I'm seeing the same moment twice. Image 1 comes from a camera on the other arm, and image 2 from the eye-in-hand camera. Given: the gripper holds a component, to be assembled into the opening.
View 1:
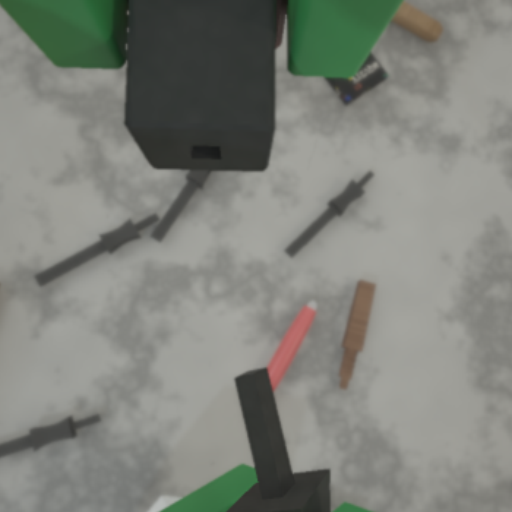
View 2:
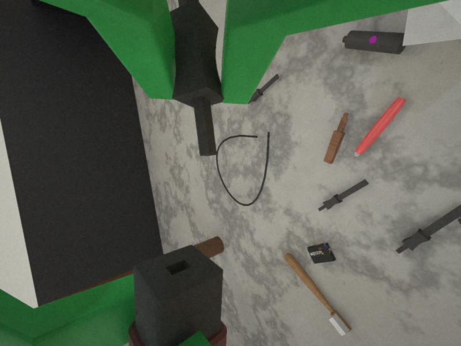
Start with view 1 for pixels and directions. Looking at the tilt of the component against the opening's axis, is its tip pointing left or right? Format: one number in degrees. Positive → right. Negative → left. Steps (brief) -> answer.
Tip at (250, 372)
10 mm back along its center line: (271, 458)
If it were straight, that would be at (249, 460)
The difference has a component of 21.3 px right
At about 8.69 px/mm, that's 21.3 / 8.69 = 2.5 mm
Its tail end leans asin(2.5 / 10) = 14° that way, so its tip points left
Final answer: -14
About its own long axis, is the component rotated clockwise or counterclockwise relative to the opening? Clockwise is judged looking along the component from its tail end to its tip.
Counterclockwise
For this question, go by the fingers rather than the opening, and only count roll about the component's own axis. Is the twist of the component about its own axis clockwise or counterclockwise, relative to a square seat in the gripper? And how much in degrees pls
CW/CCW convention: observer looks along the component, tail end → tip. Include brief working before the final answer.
Across its tip, its midline runs from (241, 374) to (260, 370)
Square in the fingers, that would run from (244, 372) to (257, 371)
So it's rolled about 28° clockwise
Final answer: 28° clockwise
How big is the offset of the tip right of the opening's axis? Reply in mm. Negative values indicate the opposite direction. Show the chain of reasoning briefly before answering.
Tip at (250, 372), opening at (205, 152)
Gap along the axis ≈ 23.0 mm
Pushed straight in, it lands at (253, 179)
Its miss has a component of 48.0 px right
Scale that way ≈ 8.99 px/mm
Offset = 48.0 / 8.99 = 5.3 mm
Final answer: 5.3
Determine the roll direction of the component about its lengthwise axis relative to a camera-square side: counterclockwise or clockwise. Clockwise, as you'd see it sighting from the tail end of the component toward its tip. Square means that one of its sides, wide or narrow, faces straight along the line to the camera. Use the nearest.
Counterclockwise
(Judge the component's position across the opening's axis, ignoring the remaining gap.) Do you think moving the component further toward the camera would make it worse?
No
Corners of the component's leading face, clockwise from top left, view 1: (233, 377), (248, 370), (267, 366), (253, 373)
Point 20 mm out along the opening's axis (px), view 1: (200, 353)
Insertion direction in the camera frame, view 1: [0.01, -0.99, 0.12]
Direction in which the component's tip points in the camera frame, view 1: [-0.24, -0.96, 0.11]
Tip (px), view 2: (208, 155)
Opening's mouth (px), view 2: (178, 267)
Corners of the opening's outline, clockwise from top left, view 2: (165, 267), (184, 259), (191, 266), (172, 275)
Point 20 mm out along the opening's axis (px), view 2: (178, 175)
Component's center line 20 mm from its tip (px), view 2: (198, 74)
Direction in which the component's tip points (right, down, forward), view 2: [0.13, 0.99, 0.01]
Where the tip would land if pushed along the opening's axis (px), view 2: (206, 242)
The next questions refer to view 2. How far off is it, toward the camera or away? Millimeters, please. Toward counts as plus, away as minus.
-10.0 mm
